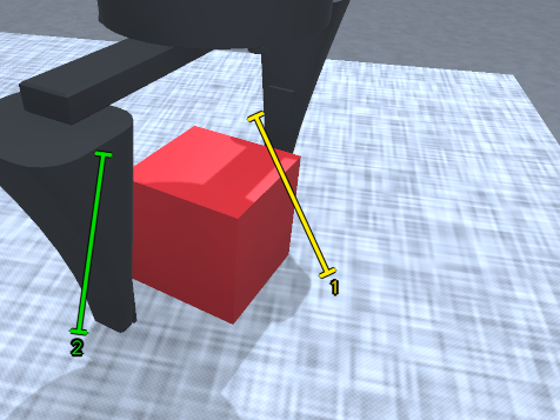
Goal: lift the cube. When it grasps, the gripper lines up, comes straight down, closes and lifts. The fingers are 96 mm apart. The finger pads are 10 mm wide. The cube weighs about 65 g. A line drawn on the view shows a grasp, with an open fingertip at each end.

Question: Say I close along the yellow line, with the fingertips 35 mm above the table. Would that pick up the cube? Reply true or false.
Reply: false
